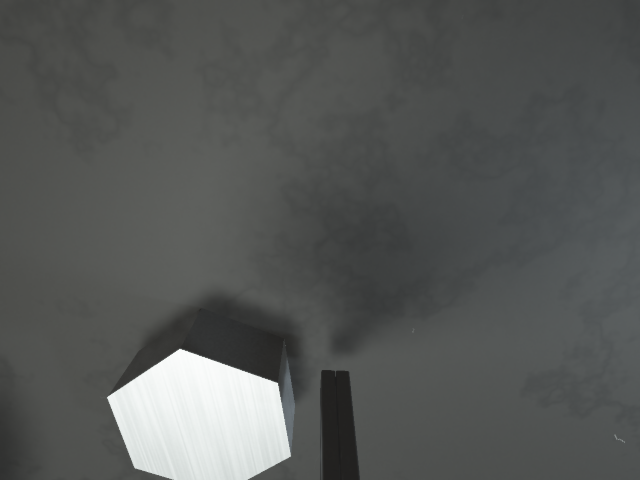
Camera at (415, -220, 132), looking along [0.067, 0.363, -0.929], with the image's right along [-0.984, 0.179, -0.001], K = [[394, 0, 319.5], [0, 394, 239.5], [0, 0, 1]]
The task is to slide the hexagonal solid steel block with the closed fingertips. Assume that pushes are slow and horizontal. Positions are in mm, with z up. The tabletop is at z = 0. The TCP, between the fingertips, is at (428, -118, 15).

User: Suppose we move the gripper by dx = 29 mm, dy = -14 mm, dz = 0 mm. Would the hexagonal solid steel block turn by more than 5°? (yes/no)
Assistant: yes

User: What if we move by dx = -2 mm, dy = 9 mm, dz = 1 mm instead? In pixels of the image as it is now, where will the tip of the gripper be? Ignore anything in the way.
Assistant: (342, 400)

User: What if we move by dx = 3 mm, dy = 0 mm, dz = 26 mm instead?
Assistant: (327, 438)
